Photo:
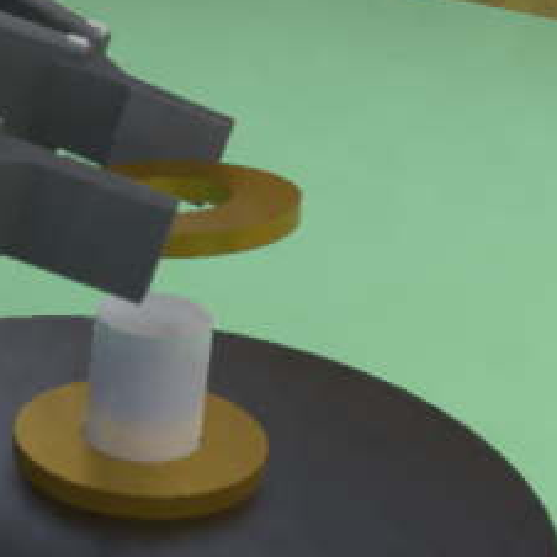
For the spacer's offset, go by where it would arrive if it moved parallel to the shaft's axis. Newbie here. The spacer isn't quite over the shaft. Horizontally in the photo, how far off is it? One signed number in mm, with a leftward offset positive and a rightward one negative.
-1 mm
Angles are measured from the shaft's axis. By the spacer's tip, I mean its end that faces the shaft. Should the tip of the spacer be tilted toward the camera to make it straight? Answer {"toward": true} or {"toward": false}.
{"toward": false}
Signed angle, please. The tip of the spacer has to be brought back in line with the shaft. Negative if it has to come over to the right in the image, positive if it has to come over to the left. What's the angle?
6.0°
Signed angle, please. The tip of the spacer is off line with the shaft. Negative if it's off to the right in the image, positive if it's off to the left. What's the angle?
-6.0°
